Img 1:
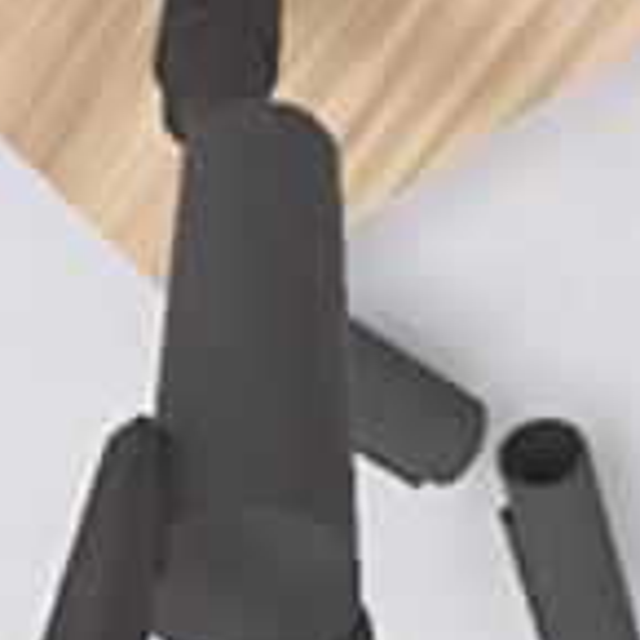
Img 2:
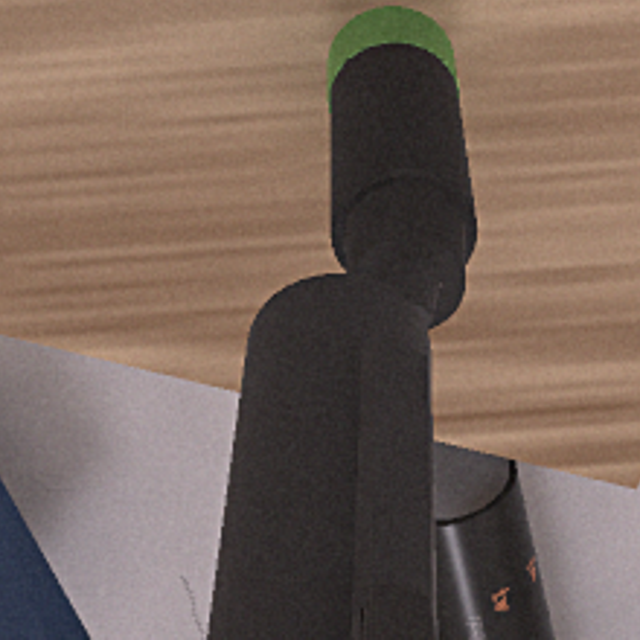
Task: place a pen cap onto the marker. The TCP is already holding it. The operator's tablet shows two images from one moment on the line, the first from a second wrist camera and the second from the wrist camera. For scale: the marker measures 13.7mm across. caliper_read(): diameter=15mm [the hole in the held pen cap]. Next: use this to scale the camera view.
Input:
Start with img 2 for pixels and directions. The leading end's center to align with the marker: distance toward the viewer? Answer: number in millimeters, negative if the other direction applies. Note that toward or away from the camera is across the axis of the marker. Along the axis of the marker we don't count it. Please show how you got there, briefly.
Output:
Img 2: leading end at (339, 349), marker at (411, 321)
Img 1: leading end at (261, 166), marker at (206, 146)
Let g be the gap along the axis, d the offset away from img 2's camera, and s the offset to the right in img 2
s ≈ -7.4 mm
In img 2 it looks 2.2 mm out along the axis: 0.57 g + 0.82 d + 0.03 s = 2.2
In img 1 it looks 1.4 mm out along the axis: 0.59 g - 0.33 d + 0.73 s = 1.4
Solving: g = 9.5 mm, d = -3.6 mm
=> -3.6
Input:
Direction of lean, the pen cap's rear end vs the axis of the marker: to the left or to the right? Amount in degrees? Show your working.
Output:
Leading end at (339, 349)
30 mm back along its center line: (326, 565)
If it were straight, that would be at (342, 565)
The difference has a component of 15.4 px to the left
At about 12.06 px/mm, that's 15.4 / 12.06 = 1.3 mm
Its rear end leans asin(1.3 / 30) = 2° that way, so its leading end points to the right
=> Left, 2°
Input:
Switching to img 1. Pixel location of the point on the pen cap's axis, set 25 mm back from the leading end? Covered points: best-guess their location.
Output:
(256, 316)
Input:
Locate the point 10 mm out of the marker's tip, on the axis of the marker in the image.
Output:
(200, 200)
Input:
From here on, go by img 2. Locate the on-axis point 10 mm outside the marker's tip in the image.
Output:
(415, 380)
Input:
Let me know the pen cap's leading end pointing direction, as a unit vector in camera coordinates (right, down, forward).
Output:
[0.01, -0.39, 0.92]
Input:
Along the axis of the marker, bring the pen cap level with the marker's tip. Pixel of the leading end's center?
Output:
(338, 295)
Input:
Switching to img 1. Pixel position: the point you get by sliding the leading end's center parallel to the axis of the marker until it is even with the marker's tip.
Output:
(264, 116)
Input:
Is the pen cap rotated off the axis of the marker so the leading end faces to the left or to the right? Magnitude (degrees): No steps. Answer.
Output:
Left, 1°
